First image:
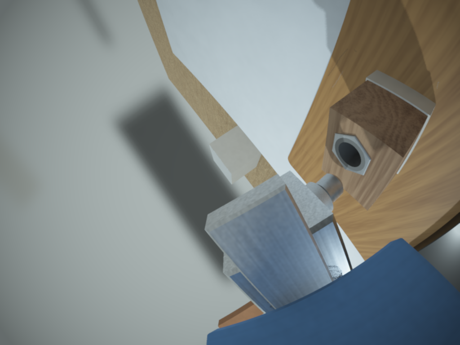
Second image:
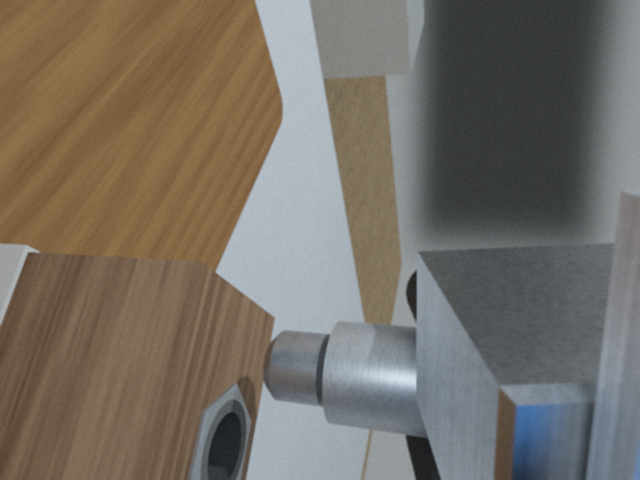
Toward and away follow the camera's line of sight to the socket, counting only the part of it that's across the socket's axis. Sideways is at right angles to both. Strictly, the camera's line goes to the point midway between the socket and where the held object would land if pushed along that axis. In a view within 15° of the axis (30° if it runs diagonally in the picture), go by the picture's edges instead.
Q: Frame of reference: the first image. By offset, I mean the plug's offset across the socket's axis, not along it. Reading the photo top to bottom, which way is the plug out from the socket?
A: Toward the bottom

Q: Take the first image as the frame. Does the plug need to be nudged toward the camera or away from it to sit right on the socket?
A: Toward it
